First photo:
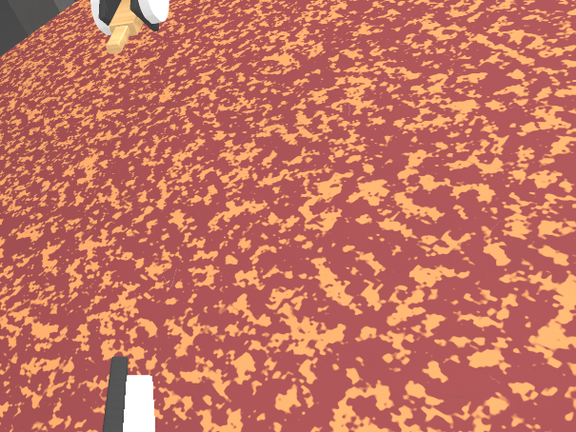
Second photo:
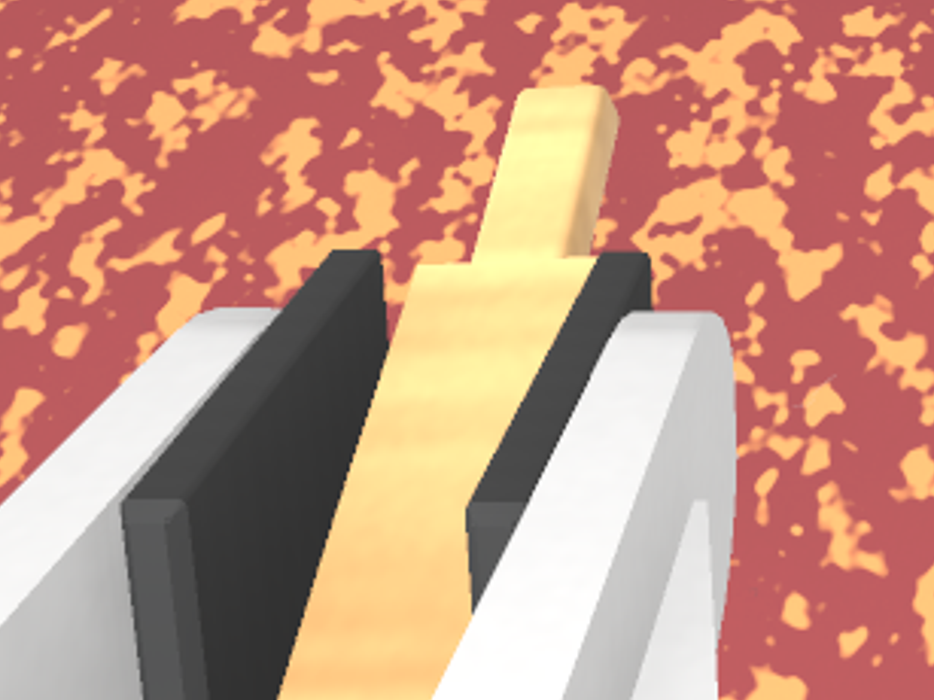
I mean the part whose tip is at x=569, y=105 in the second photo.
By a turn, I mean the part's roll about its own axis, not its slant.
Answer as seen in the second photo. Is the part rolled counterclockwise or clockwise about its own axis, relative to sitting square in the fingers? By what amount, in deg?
Counterclockwise, 6 degrees
